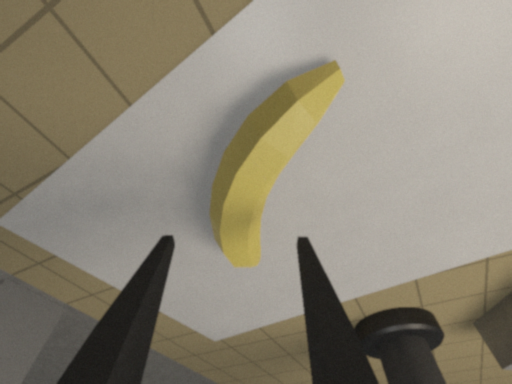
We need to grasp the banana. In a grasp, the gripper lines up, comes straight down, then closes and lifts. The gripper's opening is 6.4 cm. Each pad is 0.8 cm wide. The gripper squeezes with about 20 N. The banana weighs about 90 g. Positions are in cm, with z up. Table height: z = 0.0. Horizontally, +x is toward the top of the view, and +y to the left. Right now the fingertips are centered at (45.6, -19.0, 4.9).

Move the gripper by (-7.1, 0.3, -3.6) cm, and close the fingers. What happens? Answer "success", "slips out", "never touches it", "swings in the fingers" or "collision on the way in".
slips out

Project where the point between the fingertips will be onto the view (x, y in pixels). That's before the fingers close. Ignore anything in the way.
(239, 264)

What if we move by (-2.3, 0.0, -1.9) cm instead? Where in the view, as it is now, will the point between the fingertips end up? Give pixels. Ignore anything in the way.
(239, 241)

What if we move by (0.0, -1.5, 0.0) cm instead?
(264, 240)

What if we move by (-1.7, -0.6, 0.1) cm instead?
(248, 260)

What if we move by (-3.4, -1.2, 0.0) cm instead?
(257, 276)
